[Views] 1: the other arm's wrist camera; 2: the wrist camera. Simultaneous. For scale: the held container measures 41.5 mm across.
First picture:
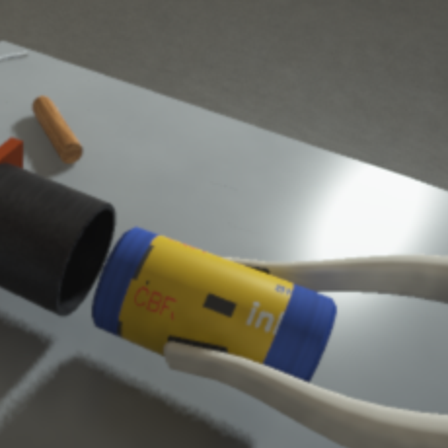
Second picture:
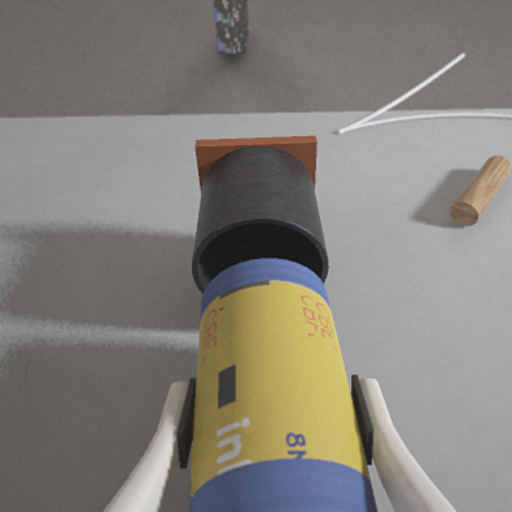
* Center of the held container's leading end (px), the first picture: (113, 276)
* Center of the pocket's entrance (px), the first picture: (87, 261)
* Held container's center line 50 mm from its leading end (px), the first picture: (239, 326)
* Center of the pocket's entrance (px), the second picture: (260, 271)
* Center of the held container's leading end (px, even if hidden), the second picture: (264, 300)
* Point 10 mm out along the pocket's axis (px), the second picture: (261, 293)
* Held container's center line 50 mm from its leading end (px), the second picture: (277, 453)
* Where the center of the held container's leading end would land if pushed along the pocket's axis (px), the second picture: (263, 276)
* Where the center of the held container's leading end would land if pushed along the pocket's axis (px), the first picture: (88, 265)
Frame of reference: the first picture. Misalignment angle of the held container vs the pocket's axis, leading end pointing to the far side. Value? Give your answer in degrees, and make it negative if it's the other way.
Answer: -1
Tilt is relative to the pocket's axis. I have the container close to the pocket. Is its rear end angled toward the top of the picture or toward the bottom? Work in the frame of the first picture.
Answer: Top
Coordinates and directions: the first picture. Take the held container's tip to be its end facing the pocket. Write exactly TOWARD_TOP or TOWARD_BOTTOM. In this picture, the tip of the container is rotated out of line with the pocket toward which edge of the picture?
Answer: TOWARD_BOTTOM
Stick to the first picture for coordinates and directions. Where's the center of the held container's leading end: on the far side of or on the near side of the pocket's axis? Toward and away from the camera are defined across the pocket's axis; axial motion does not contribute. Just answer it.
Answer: Far side
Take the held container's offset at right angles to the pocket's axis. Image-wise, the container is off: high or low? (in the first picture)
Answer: Low
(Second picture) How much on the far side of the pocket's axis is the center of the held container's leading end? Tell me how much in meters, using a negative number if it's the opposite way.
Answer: 0.0026
